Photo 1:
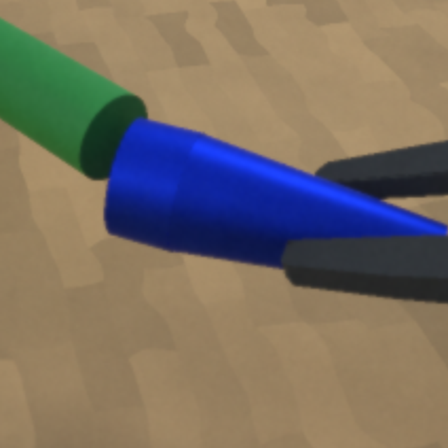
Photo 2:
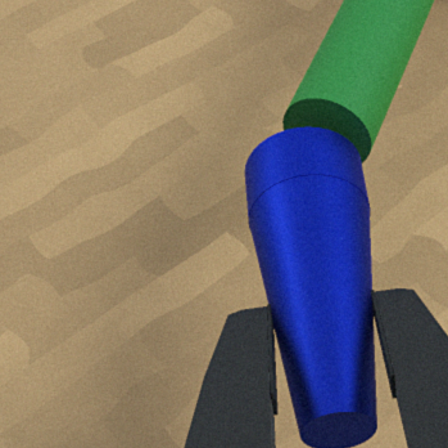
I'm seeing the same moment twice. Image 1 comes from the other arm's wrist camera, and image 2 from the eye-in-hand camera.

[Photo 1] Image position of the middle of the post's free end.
(114, 138)
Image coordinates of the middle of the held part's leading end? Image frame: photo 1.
(125, 176)
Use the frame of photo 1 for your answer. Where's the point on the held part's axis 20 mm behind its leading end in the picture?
(226, 203)
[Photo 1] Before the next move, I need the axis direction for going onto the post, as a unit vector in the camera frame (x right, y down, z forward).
[-0.66, -0.50, 0.56]
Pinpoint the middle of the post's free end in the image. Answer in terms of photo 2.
(326, 135)
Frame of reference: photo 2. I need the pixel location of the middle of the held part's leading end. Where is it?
(303, 170)
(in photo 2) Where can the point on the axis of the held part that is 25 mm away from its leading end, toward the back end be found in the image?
(316, 269)
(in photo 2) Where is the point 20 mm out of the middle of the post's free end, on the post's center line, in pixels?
(292, 208)
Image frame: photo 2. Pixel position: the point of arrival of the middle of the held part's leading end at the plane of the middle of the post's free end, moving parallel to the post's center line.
(314, 147)
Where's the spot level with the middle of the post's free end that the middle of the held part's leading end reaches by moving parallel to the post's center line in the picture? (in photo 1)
(102, 161)
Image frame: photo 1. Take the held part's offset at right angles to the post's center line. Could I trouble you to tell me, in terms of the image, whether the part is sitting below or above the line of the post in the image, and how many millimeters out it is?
Below, 5.0 mm
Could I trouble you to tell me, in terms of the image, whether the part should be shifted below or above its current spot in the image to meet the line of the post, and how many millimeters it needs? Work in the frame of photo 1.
Above, 5.0 mm
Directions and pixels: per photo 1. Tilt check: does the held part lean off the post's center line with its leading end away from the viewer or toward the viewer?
Toward
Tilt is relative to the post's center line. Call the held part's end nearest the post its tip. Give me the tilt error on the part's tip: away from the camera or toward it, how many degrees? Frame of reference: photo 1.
Toward the camera, 18°
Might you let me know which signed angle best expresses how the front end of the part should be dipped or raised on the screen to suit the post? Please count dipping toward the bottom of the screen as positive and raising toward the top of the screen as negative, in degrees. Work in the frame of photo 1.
-17°
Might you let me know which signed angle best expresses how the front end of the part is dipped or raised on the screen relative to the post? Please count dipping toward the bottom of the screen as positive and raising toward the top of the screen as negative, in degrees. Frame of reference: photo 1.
+17°
